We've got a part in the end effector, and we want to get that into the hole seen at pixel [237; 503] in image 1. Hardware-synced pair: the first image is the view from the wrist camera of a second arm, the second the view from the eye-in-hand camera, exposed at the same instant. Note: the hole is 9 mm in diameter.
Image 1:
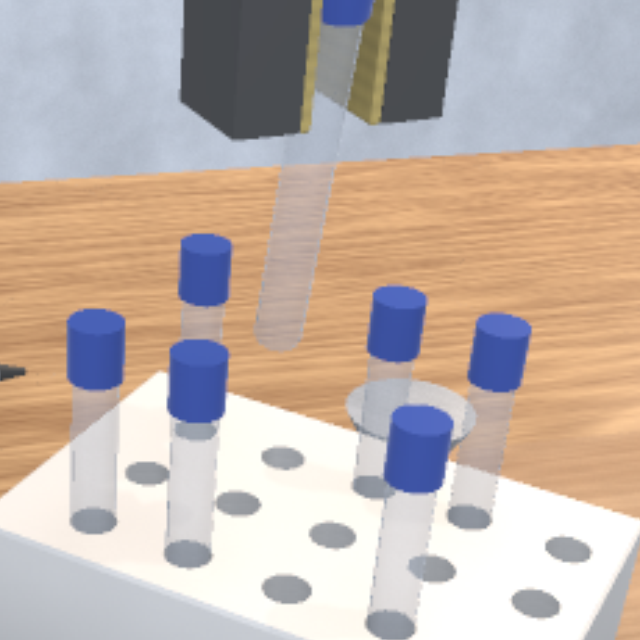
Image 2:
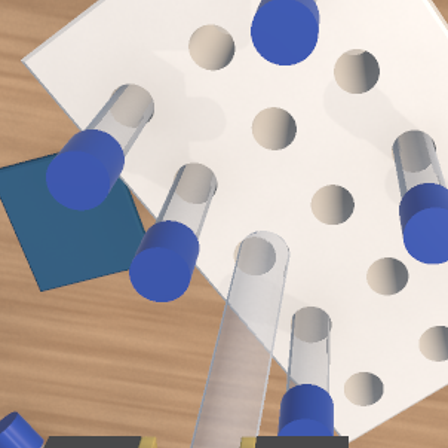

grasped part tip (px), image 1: [277, 336]
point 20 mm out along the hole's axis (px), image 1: [244, 413]
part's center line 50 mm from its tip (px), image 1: [322, 89]
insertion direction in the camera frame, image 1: [-0.07, 0.82, 0.57]
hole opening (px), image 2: [274, 128]
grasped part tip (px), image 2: [265, 248]
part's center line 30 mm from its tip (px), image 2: [235, 389]
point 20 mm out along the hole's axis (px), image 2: [267, 163]
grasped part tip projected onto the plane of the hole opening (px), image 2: [278, 165]
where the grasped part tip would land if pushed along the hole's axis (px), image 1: [260, 523]
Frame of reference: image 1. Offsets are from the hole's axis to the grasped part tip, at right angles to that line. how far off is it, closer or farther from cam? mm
closer, 6 mm
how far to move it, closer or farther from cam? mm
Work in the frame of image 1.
farther, 6 mm
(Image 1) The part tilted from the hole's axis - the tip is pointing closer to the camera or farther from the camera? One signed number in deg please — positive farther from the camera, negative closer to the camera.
15
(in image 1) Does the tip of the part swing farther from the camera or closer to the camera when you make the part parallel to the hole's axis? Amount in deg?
closer, 15°
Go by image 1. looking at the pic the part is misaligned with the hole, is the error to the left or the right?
to the right
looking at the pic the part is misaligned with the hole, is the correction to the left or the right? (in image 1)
to the left
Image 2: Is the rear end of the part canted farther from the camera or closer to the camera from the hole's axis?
farther
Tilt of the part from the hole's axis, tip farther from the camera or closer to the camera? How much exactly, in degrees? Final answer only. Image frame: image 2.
closer, 15°
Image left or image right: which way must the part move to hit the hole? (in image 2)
Image left
